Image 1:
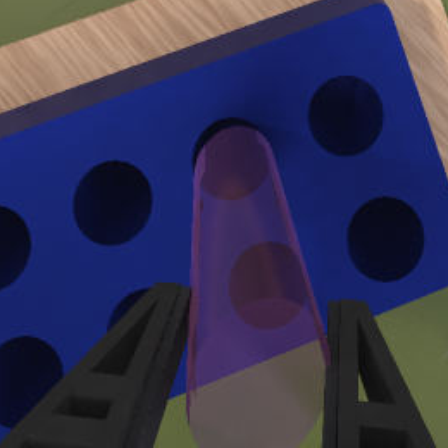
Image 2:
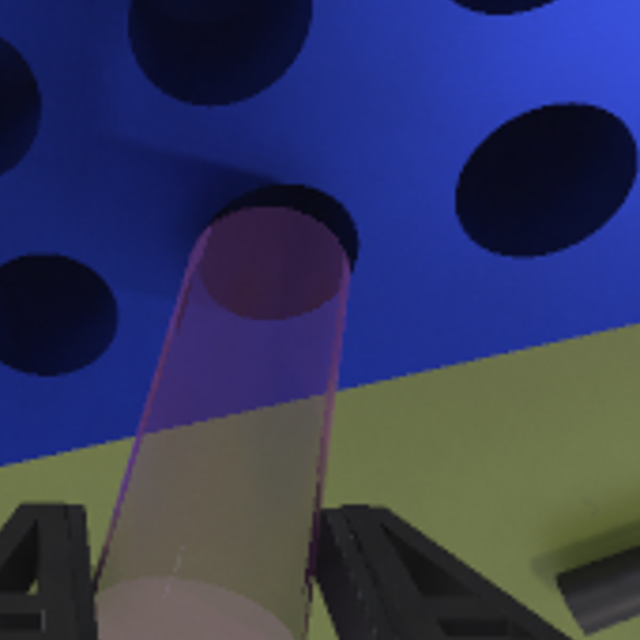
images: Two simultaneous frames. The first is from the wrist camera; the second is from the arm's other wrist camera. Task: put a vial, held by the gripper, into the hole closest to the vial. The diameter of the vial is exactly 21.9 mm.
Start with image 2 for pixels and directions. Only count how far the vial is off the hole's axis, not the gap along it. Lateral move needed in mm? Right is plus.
2 mm
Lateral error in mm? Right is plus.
-2 mm
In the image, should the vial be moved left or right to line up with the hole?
Right
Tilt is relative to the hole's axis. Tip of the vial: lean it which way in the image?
Left
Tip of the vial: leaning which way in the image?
Right
